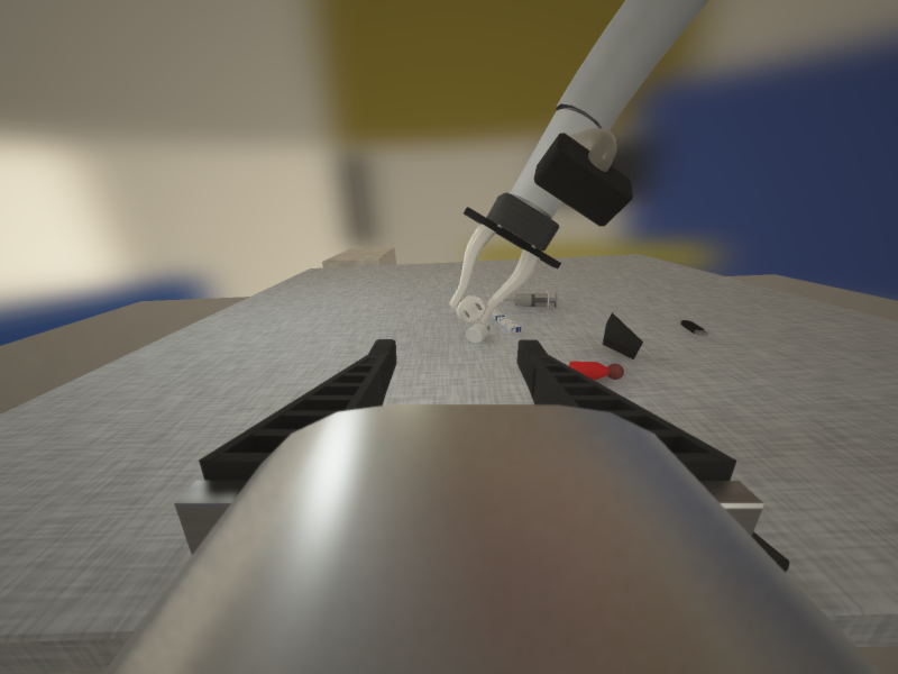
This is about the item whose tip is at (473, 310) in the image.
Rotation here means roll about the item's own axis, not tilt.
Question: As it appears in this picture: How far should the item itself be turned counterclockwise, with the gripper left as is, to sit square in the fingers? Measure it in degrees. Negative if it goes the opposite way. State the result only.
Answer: 29.9
